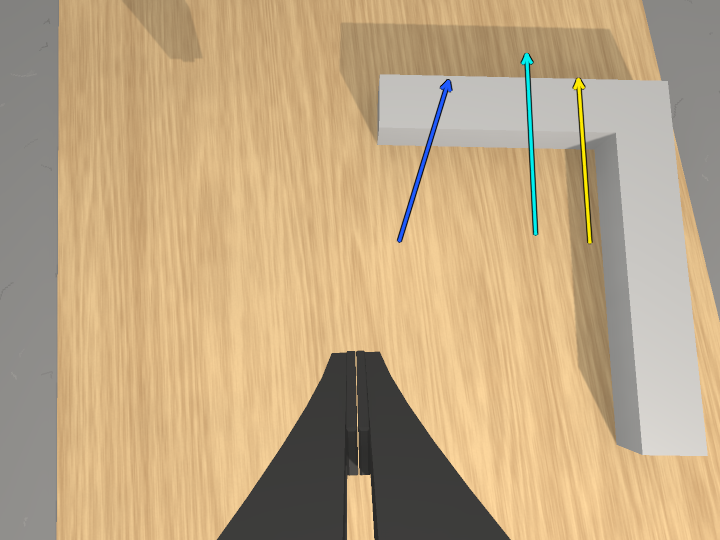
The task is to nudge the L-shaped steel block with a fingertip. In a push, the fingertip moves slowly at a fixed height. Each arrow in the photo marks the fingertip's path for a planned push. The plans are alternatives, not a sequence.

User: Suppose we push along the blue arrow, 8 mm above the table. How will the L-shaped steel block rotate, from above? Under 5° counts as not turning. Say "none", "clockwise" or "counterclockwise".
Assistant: clockwise

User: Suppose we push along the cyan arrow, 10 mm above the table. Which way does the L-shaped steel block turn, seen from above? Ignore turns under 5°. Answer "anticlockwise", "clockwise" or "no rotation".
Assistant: clockwise
